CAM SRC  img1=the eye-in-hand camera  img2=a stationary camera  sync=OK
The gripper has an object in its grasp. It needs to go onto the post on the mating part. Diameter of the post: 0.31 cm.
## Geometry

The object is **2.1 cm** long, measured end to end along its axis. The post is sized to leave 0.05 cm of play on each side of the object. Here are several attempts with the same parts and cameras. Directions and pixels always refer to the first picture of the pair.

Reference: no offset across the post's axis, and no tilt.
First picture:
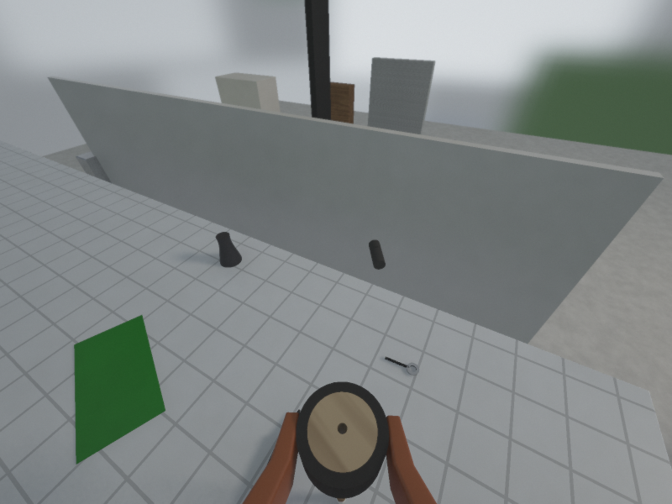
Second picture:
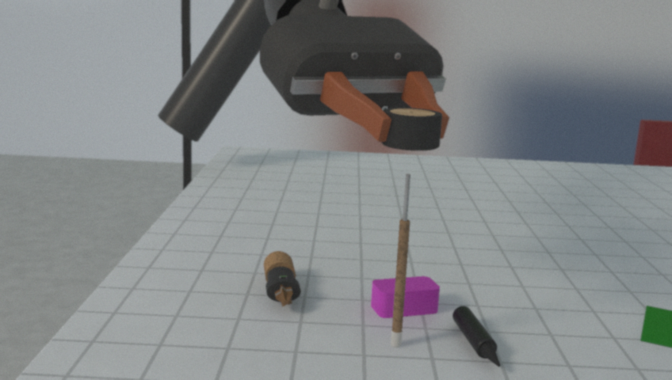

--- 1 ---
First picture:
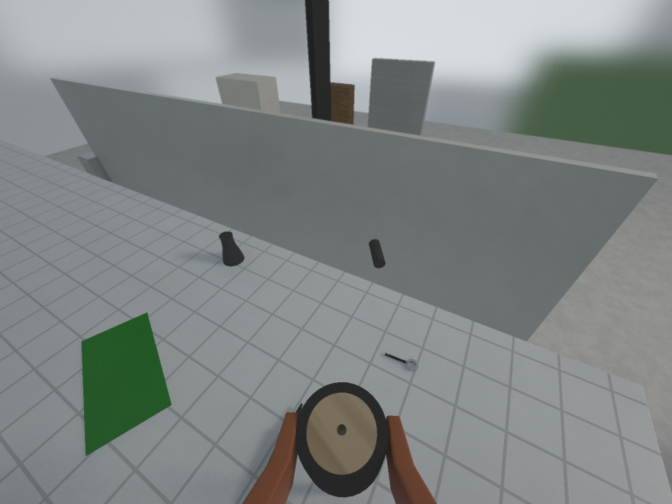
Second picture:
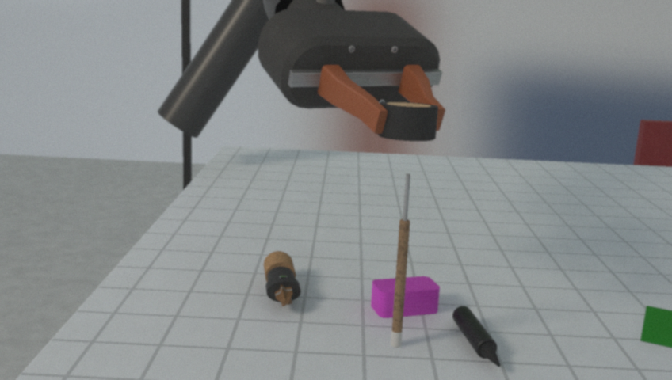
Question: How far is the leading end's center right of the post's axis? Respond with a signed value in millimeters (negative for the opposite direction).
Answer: -1
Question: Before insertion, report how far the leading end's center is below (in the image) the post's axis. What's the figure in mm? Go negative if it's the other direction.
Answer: 6
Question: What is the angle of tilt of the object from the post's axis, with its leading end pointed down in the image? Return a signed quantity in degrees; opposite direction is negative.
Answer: -2.7
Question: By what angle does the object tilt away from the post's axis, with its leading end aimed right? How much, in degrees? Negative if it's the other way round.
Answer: 1.9
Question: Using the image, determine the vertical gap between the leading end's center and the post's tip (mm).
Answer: 23 mm

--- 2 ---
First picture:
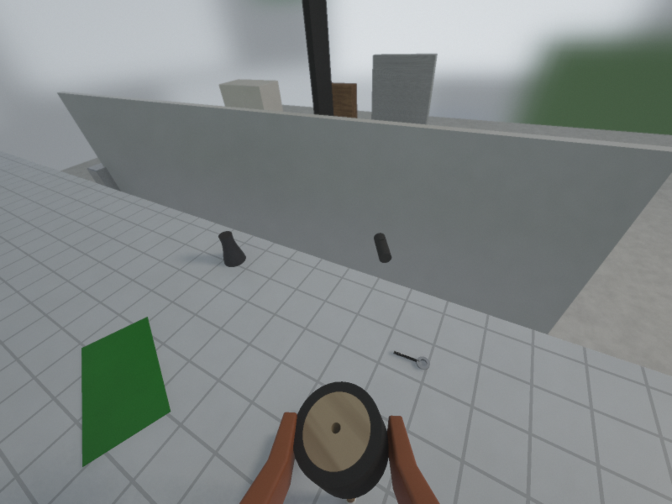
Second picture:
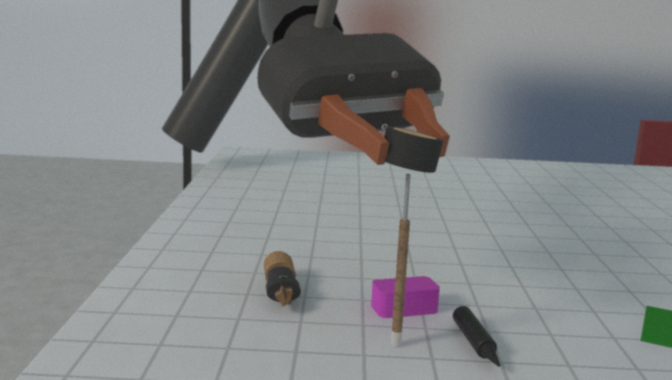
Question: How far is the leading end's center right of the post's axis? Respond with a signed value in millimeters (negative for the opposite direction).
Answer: 2
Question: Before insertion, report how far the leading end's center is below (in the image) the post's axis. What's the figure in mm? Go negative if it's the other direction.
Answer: -1
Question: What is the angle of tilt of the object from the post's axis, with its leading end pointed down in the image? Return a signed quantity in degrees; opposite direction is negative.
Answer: 1.0
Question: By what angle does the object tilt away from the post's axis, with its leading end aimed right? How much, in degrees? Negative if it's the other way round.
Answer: 11.6
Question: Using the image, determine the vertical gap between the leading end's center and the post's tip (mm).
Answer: 7 mm

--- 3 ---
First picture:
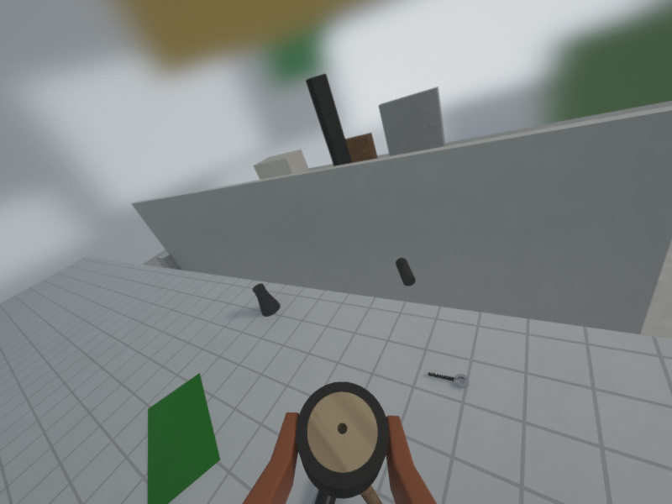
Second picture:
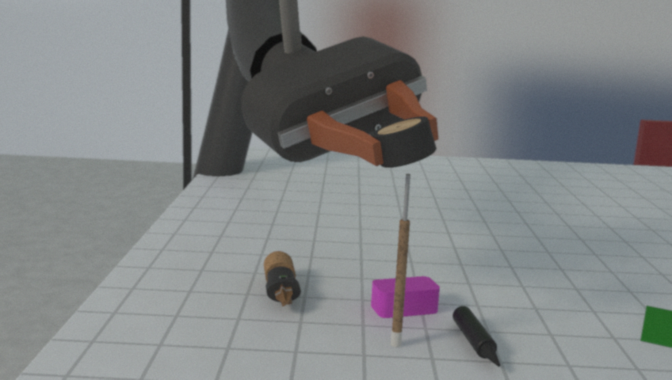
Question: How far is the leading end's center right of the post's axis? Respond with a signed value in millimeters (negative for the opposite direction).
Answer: 2
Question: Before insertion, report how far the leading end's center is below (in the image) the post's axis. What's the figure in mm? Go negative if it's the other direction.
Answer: -2
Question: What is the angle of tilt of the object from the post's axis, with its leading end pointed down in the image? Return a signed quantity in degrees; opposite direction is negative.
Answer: -9.9
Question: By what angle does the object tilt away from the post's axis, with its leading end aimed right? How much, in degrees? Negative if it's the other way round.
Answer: -17.5
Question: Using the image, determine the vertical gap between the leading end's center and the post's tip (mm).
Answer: 12 mm

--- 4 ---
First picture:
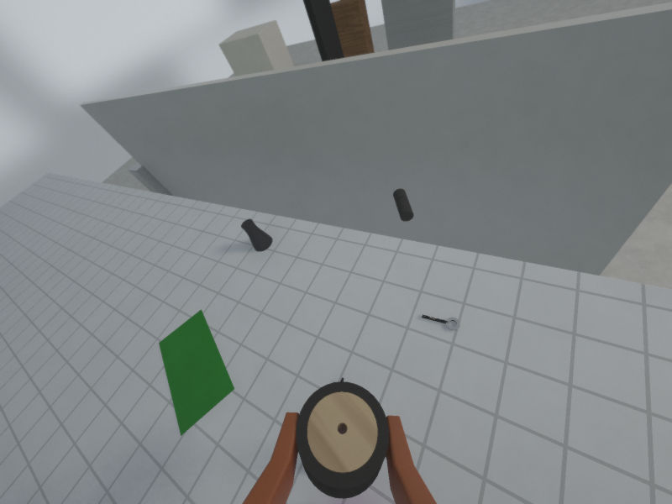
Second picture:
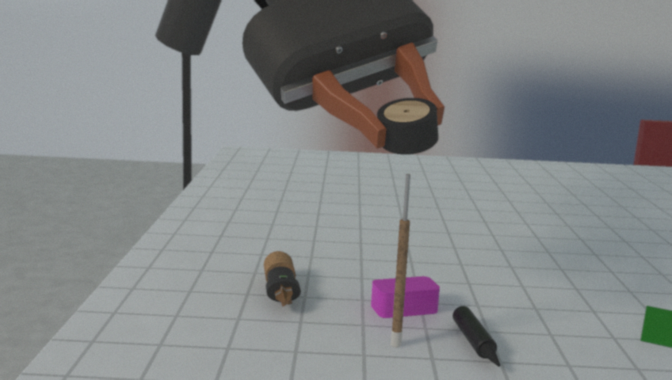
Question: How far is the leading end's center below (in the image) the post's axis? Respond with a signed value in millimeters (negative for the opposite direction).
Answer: 1
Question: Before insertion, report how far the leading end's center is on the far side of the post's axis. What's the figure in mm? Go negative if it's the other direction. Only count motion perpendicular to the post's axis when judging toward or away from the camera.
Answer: 0
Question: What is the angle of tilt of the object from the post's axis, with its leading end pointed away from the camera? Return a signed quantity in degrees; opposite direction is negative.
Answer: 14.8
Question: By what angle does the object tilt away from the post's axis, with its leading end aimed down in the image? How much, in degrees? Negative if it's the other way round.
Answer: 14.4
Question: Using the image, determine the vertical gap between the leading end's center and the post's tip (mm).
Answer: 22 mm
